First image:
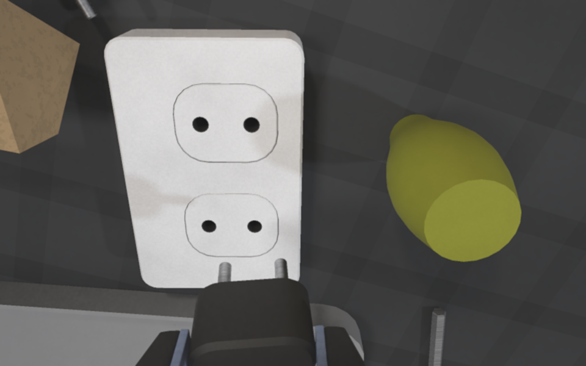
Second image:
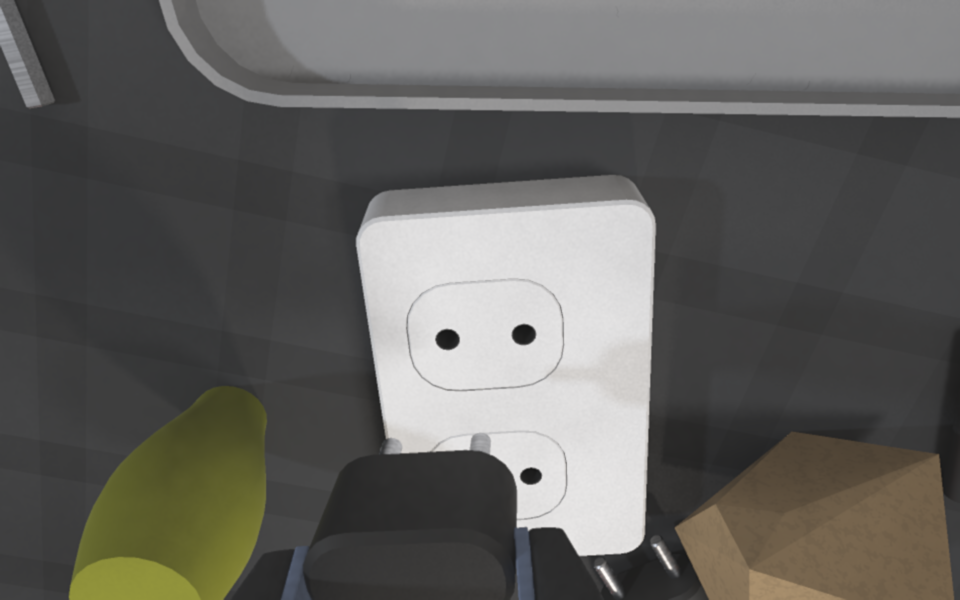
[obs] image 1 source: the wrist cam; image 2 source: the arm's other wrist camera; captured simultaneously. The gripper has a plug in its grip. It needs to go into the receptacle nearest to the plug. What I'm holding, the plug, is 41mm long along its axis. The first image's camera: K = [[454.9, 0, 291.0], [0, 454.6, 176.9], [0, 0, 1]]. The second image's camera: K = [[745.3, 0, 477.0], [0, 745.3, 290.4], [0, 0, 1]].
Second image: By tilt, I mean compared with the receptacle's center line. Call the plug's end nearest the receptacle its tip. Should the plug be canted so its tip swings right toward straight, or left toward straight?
Left
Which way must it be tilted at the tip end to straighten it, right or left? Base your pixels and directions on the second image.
left
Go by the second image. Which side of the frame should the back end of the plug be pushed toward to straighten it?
Right
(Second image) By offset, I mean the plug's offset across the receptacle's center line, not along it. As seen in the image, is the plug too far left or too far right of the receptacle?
Too far left
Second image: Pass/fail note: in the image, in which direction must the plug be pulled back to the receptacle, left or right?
Right
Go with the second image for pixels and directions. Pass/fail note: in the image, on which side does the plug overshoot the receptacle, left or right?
Left
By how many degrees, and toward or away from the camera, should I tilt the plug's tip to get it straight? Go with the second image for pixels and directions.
4.4 degrees, toward the camera.
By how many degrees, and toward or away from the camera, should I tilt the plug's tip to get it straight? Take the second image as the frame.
4.4 degrees, toward the camera.
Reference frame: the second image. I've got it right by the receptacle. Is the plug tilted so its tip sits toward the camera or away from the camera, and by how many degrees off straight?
Tip away from the camera, 4.4°
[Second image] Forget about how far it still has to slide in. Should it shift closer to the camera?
Yes
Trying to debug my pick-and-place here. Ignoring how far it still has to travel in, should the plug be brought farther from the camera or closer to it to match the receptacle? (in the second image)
Closer
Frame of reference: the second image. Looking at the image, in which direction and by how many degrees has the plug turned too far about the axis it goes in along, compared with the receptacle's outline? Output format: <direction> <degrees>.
counterclockwise 2.2
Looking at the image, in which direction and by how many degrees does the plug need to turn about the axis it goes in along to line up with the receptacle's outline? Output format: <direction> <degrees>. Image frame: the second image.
clockwise 2.2
